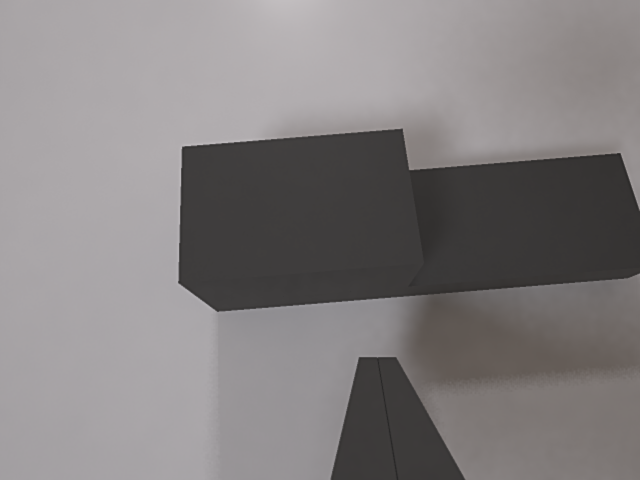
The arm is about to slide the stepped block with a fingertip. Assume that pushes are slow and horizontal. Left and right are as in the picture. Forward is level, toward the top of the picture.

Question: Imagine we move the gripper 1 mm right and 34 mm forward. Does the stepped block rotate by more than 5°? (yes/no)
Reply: no

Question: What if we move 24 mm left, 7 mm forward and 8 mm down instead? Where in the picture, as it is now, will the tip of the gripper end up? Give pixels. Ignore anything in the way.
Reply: (275, 354)

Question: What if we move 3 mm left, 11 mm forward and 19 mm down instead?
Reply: (356, 344)
